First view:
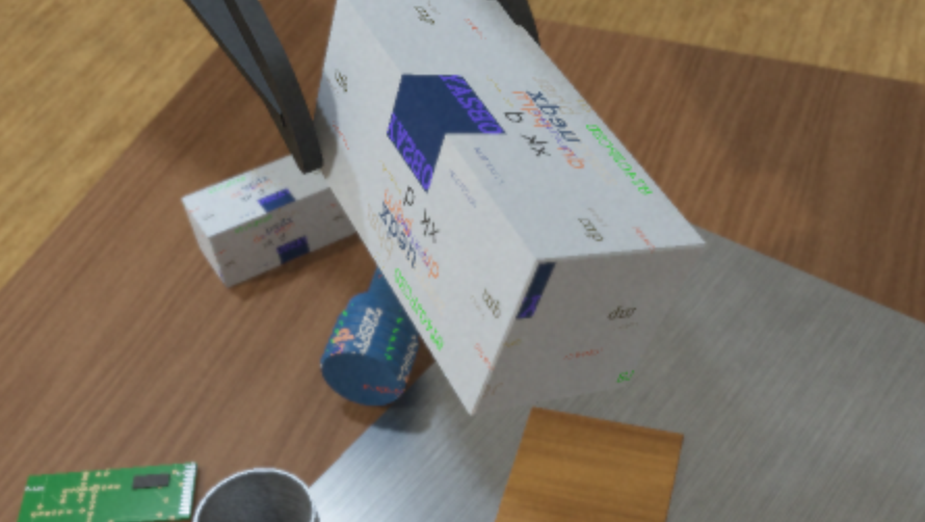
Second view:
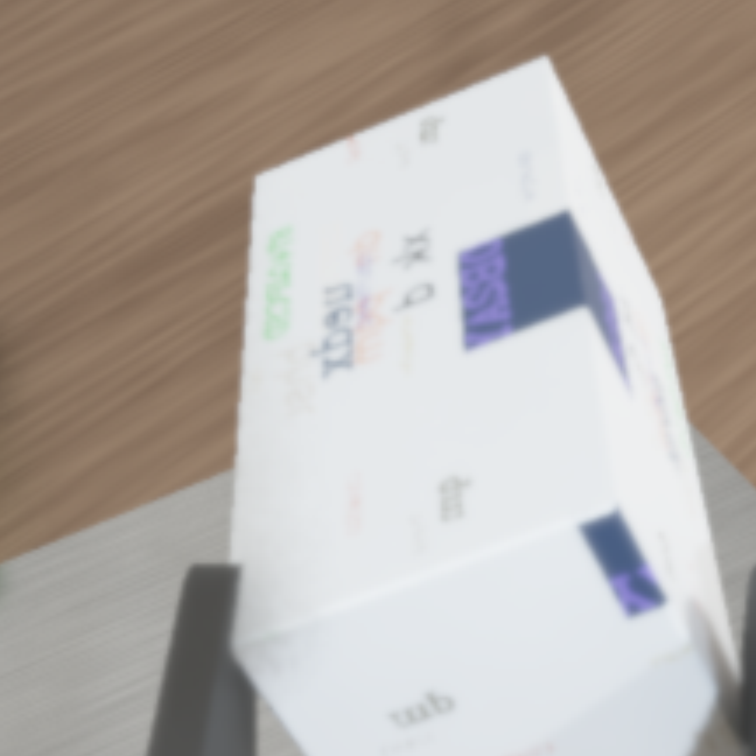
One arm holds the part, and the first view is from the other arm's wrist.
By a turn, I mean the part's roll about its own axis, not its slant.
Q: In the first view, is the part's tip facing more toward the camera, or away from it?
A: toward

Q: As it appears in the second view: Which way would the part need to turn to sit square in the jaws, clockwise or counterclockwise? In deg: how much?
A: 23° clockwise

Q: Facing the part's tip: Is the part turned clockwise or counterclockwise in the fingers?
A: clockwise
